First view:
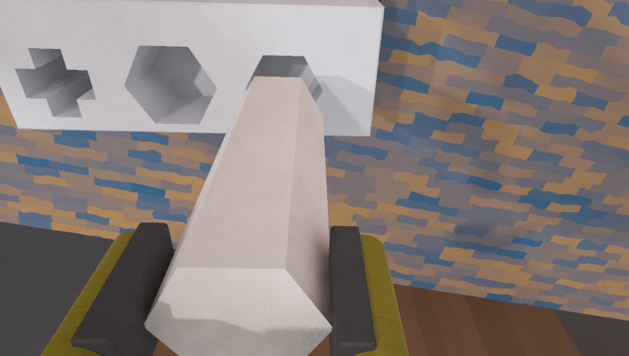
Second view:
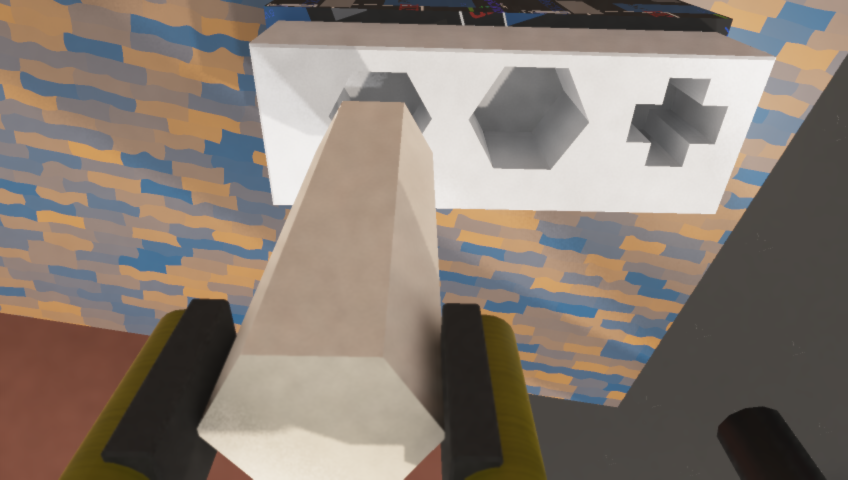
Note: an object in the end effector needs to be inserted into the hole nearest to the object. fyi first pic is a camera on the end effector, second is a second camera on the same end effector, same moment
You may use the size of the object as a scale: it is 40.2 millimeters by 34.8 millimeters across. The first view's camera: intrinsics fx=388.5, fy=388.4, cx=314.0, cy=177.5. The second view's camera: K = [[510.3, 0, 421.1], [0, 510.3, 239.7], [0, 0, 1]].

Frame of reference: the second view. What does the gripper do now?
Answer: It's lined up and straight, so slide it straight in.

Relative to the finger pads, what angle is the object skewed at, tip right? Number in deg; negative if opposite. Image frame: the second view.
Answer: 0
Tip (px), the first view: (278, 114)
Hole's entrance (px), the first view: (284, 89)
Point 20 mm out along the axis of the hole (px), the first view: (281, 104)
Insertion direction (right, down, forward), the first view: [0.00, -0.54, 0.84]
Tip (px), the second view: (374, 151)
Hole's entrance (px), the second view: (380, 117)
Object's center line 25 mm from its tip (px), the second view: (368, 183)
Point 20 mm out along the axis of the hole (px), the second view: (376, 136)
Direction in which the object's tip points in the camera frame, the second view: [0.00, -0.55, 0.84]
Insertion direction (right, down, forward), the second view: [0.00, -0.54, 0.84]
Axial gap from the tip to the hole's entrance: 33.3 mm
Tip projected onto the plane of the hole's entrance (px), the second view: (380, 118)
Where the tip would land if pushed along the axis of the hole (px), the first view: (283, 89)
